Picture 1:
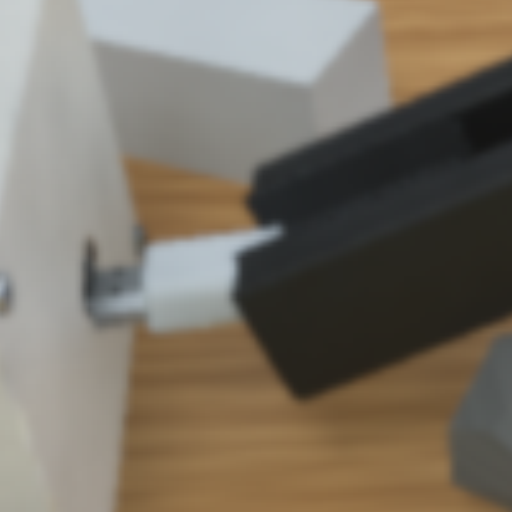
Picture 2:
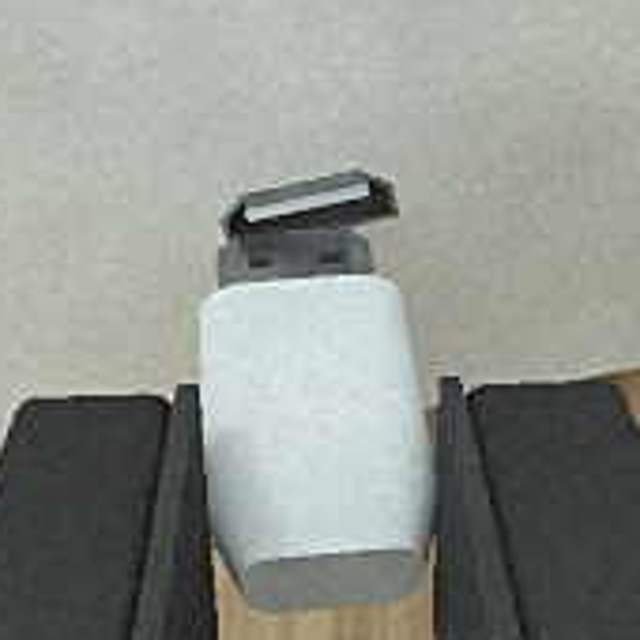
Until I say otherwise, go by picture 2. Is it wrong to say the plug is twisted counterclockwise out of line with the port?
Yes

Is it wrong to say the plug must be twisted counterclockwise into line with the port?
No

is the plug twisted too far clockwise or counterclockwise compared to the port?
clockwise

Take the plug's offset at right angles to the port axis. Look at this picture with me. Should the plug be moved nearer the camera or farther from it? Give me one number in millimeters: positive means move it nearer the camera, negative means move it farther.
+4 mm

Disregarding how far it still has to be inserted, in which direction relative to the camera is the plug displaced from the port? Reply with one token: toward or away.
away

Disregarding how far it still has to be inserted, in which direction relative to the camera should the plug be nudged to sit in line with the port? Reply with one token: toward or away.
toward

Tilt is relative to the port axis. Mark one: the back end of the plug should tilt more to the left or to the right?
left

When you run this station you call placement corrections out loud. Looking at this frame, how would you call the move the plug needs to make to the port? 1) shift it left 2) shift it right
2

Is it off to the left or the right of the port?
left

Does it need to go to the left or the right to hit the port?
right
